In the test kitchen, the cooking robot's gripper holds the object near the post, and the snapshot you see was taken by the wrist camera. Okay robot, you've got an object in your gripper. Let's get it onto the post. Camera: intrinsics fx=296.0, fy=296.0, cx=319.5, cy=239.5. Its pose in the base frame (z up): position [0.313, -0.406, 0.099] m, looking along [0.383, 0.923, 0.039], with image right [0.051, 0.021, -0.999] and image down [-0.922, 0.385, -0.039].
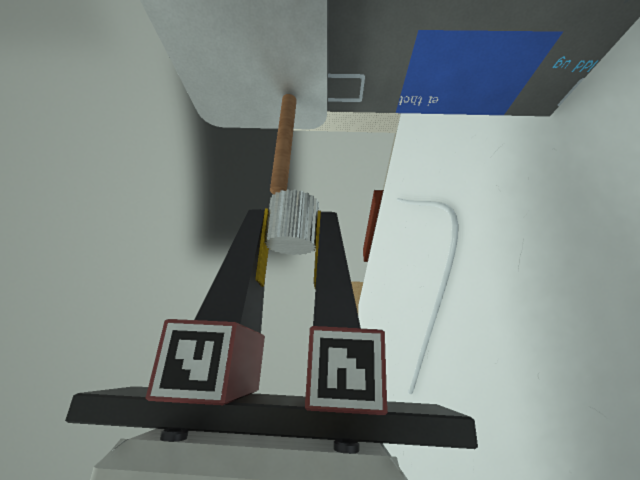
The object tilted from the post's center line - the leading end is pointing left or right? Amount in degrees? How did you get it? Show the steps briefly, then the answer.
Leading end at [294, 202]
10 mm back along its center line: [292, 230]
If it were straight, that would be at [292, 230]
The difference has a component of 0.0 px right
At about 3.14 px/mm, that's 0.0 / 3.14 = 0.0 mm
Its tail end leans asin(0.0 / 10) = 0° that way
Answer: 0°
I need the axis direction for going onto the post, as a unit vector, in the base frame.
[1.00, 0.00, 0.00]
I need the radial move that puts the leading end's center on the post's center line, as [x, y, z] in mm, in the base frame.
[0.0, 3.0, 6.6]
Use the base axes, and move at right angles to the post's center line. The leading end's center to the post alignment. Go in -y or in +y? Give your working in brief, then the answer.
Move right ≈ -6.0 mm, along [0.00, 0.18, -0.98]
Move away from the camera ≈ 4.1 mm, along [0.00, 0.98, 0.18]
y: -6.0 × 0.18 + 4.1 × 0.98 = 2.9 mm
Answer: +y
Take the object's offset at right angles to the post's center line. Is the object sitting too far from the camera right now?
No
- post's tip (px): [278, 193]
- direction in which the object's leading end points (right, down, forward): [0.05, -0.92, 0.38]
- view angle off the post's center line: 59°
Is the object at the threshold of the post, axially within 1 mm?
no
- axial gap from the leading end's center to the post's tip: 5.2 mm
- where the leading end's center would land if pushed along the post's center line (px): [296, 189]
